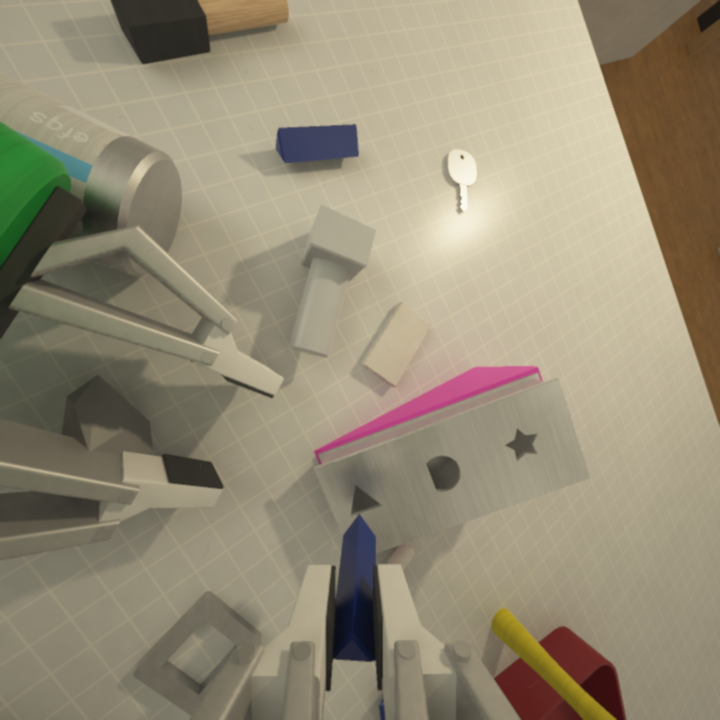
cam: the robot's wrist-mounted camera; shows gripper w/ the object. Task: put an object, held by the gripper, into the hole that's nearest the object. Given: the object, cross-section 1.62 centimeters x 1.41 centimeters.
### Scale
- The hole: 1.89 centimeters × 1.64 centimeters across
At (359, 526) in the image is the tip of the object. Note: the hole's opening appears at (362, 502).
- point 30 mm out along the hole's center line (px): (363, 543)
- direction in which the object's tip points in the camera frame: [0.05, -0.31, 0.95]

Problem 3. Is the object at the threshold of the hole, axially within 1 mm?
no
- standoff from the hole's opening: 14.5 mm
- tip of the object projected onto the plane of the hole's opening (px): (359, 508)

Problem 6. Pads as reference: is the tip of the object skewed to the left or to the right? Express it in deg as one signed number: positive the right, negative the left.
4

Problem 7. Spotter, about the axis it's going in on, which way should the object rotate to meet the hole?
Counterclockwise

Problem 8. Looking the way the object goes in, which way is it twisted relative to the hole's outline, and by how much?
Clockwise, 22°

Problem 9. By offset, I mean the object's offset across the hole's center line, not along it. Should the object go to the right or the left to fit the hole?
It should go to the right.

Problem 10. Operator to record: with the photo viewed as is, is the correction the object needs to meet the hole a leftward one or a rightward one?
Rightward

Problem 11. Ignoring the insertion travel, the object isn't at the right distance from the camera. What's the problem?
It's too far from the camera.

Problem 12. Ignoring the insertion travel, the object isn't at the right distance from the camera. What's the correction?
Bring it closer to the camera.

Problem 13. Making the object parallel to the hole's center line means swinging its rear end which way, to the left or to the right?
right

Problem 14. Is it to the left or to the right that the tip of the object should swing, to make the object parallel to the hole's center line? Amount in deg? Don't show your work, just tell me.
3 deg left

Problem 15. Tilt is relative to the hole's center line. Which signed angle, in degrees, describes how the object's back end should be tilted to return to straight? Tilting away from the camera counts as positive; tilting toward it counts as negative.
-11°

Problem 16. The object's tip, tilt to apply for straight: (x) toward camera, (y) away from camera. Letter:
y
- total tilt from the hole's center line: 12 deg
